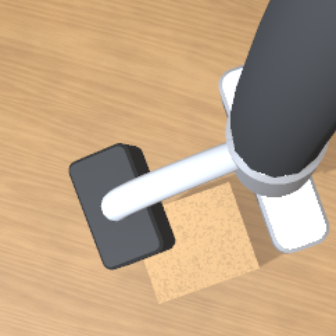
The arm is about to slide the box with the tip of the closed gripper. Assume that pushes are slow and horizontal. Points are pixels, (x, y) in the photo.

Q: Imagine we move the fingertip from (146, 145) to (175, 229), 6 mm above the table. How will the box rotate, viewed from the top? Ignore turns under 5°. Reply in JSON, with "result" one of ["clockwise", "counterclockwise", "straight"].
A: {"result": "counterclockwise"}
